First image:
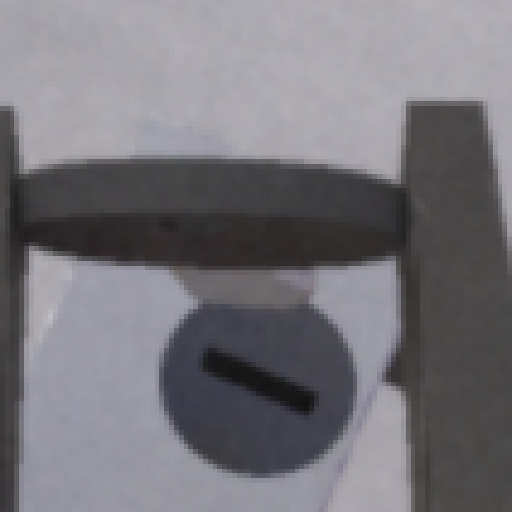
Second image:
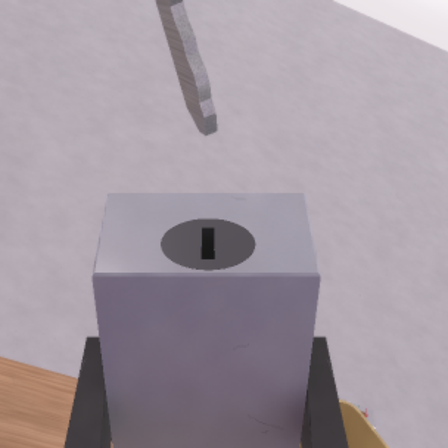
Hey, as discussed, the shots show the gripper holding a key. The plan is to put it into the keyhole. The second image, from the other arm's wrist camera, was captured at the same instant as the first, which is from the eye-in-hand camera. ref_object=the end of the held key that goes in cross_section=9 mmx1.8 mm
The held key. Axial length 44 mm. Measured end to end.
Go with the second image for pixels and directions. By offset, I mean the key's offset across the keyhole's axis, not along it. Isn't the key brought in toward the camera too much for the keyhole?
No

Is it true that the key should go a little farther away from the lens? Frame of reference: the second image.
No

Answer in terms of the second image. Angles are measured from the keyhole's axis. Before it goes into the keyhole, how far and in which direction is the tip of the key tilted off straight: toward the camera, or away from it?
6° toward the camera

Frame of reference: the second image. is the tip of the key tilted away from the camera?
no

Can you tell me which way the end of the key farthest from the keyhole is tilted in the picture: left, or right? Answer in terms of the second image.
Left

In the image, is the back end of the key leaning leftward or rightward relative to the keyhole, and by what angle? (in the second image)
Leftward, 16°
